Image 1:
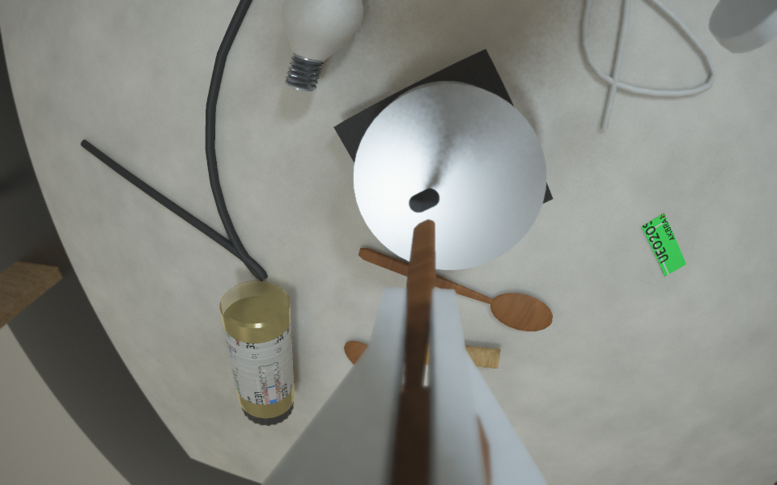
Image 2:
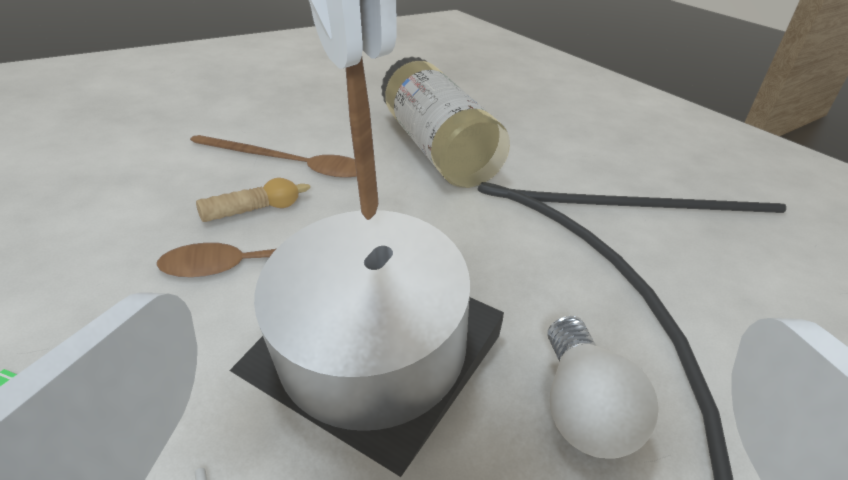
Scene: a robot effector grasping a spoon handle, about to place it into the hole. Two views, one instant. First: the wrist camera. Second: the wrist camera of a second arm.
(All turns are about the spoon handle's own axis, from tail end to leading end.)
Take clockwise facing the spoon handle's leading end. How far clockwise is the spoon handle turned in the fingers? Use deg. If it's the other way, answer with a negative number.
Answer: +29
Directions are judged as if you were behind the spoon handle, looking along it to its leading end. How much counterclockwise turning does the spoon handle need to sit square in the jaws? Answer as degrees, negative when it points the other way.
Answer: -29
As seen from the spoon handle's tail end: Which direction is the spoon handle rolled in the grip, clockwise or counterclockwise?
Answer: Counterclockwise
